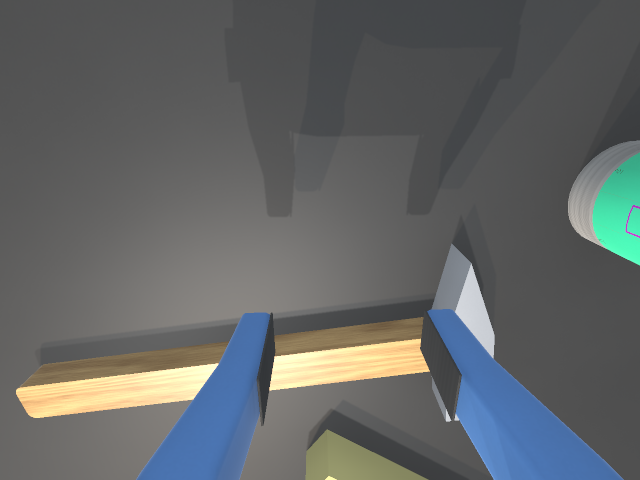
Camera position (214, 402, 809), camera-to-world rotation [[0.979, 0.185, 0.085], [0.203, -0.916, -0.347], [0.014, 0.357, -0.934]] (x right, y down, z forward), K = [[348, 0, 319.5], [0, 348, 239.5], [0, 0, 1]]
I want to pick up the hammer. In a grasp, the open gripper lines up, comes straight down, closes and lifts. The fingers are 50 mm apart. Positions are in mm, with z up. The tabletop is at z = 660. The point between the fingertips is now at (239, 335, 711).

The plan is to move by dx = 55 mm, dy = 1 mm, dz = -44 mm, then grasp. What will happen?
It's held firmly, and lifts cleanly.

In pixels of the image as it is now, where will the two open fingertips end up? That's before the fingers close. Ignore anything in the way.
(401, 292) and (507, 290)

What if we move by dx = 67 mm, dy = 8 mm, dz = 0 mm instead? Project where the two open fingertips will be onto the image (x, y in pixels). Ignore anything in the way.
(469, 345) and (613, 343)

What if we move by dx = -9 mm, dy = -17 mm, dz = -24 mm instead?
(253, 327) and (373, 324)

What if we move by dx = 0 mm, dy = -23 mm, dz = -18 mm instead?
(269, 352) and (391, 349)

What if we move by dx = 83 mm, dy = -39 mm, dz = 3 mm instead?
(468, 453) and (595, 450)
